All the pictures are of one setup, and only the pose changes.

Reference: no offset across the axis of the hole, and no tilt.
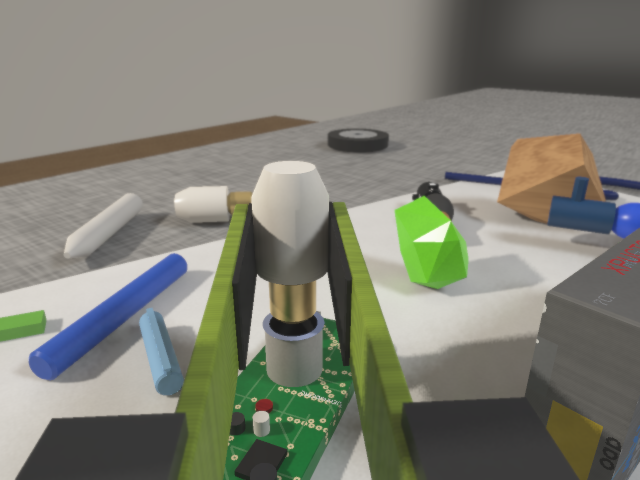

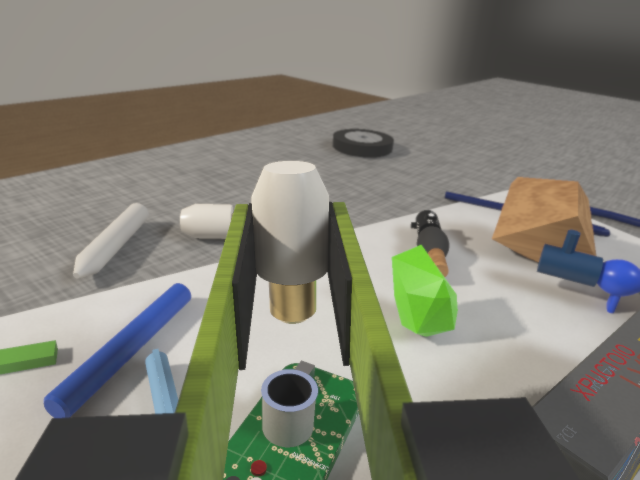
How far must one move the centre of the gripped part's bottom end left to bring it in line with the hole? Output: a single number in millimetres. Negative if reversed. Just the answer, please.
0.0

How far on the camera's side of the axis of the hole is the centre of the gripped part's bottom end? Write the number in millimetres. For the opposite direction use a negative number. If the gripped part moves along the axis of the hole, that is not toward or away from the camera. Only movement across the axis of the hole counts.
0.0

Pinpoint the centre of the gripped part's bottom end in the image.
(293, 315)

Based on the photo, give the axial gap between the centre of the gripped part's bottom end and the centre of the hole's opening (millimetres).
26.6 mm

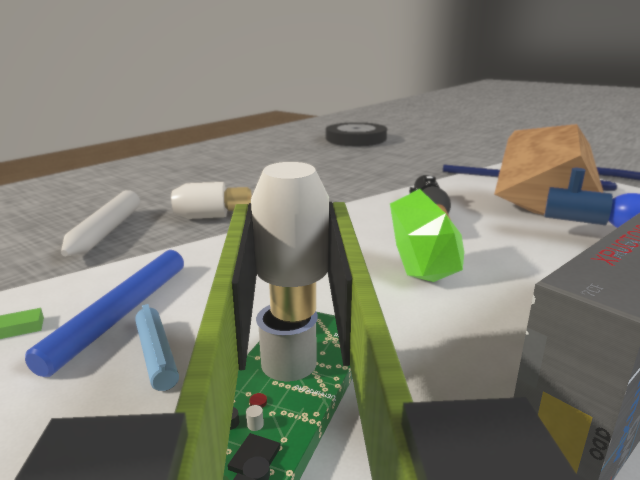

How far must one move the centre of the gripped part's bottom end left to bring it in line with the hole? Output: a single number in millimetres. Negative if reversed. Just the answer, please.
1.8

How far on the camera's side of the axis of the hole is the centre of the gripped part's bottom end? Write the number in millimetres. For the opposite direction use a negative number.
-0.2

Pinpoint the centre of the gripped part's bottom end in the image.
(293, 313)

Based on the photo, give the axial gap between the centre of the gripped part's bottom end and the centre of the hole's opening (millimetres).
1.0 mm

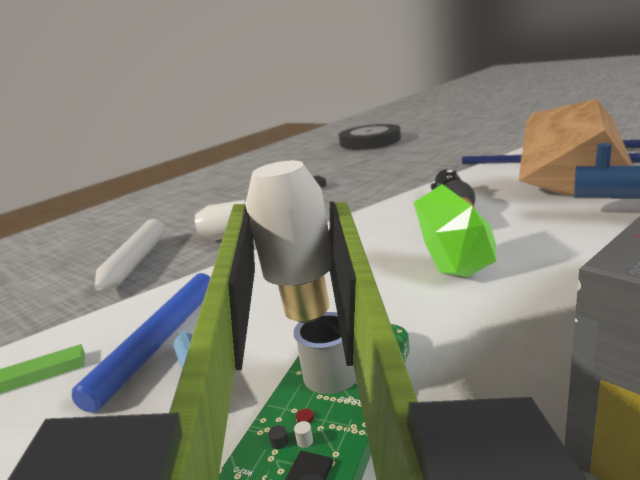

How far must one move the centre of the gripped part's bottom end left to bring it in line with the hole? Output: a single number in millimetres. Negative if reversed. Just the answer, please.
-3.5

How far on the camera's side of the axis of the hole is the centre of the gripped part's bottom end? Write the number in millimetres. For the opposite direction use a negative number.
-2.2

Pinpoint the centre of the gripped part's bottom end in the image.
(308, 313)

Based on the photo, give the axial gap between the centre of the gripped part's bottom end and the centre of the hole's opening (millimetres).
4.1 mm

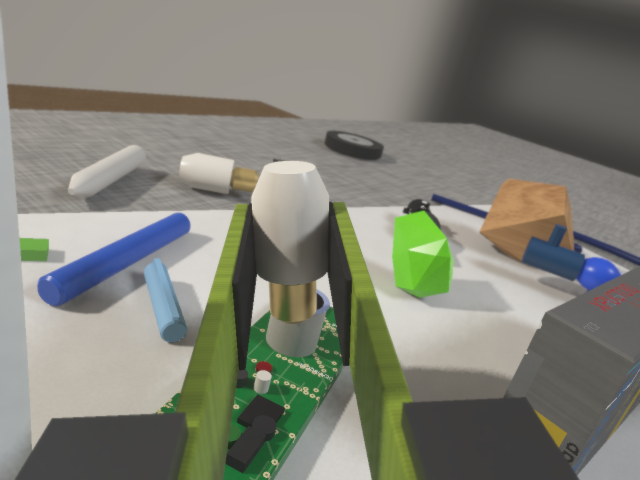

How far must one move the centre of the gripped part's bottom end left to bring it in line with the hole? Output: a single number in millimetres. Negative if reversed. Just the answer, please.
-1.2

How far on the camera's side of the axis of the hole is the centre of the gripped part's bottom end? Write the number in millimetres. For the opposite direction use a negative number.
11.6

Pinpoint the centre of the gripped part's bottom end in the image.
(293, 315)

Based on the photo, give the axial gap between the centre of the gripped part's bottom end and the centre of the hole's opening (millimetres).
1.1 mm

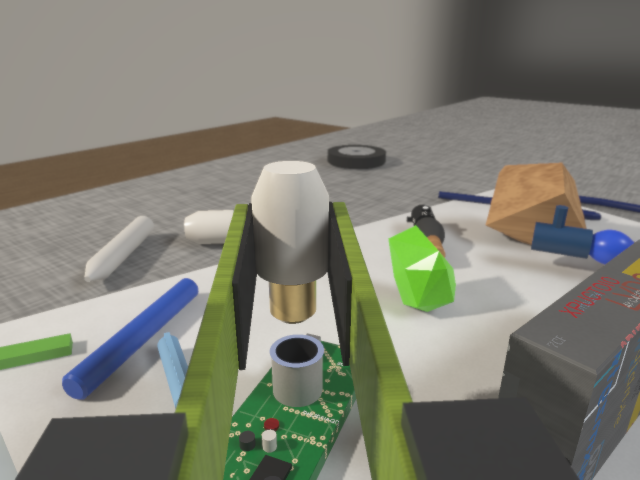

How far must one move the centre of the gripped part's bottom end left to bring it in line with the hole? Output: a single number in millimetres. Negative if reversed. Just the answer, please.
-0.8

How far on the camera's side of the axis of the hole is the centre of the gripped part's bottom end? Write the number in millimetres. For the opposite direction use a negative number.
11.6

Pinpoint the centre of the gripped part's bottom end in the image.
(293, 315)

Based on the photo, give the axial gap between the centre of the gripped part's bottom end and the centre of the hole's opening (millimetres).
19.7 mm

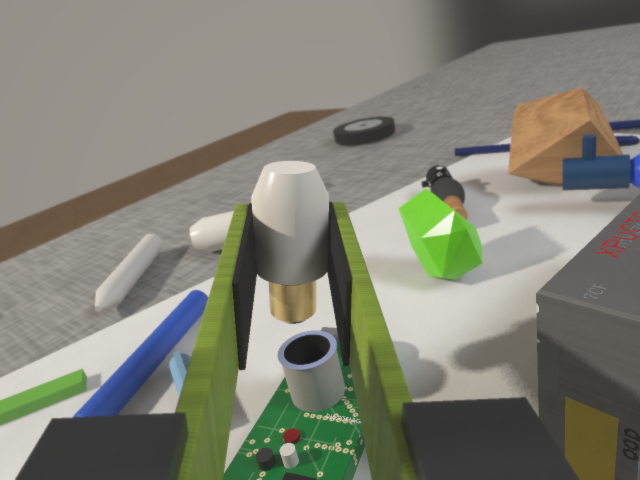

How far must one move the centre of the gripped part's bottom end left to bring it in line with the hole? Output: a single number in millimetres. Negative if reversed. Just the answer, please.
-1.2

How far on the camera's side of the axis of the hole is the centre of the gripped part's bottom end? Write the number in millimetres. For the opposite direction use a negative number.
-1.3

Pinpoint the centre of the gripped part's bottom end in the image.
(293, 315)

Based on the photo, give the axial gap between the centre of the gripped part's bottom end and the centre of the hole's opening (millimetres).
10.8 mm

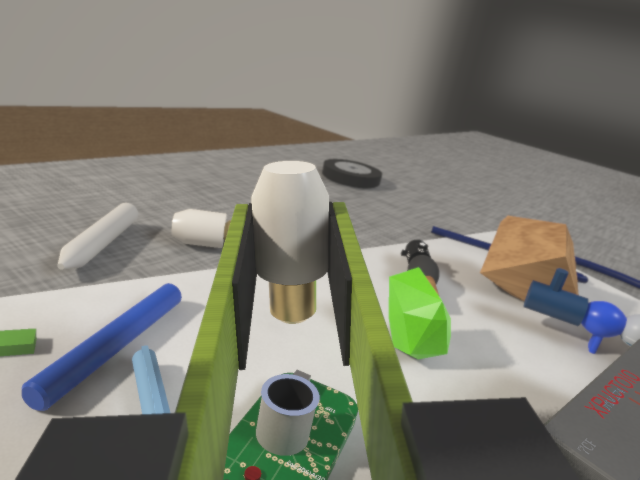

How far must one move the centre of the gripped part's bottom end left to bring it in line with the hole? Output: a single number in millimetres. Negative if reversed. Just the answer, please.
-3.4

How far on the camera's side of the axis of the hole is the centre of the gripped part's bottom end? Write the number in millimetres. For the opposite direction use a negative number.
-2.3

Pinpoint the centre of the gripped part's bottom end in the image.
(293, 315)

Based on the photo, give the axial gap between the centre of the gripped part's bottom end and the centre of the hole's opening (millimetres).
24.0 mm
